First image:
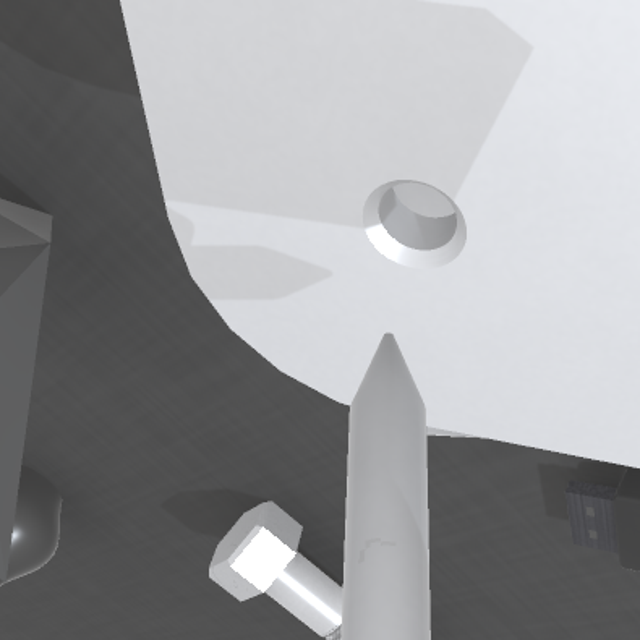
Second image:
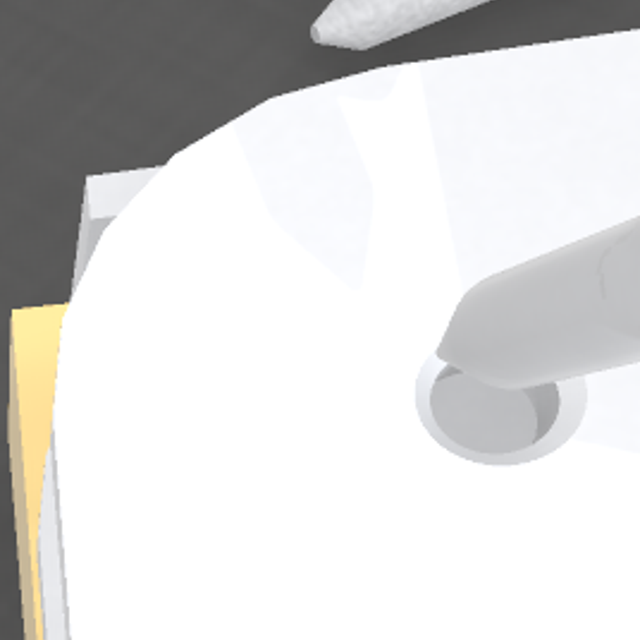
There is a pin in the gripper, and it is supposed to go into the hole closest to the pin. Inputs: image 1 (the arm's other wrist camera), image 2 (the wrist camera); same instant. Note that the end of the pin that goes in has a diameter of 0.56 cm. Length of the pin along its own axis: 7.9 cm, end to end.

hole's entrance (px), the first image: (414, 226)
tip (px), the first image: (388, 336)
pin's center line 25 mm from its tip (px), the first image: (386, 595)
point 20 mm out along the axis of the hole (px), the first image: (344, 421)
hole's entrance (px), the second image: (499, 394)
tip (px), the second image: (444, 352)
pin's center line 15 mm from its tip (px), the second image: (583, 308)
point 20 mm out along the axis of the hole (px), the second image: (632, 242)
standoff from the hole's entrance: 7.5 mm
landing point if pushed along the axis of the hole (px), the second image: (409, 400)
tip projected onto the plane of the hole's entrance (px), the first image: (412, 270)

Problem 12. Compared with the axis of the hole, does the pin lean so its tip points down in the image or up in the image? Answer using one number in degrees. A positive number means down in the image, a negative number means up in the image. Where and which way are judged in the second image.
-14

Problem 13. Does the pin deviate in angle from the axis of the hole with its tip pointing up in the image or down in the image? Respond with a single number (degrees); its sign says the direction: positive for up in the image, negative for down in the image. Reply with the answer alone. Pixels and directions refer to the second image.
14

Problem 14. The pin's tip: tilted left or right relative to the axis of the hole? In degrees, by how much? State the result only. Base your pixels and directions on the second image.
left, 5 degrees

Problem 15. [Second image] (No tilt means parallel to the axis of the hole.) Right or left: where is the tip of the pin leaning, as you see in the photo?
left
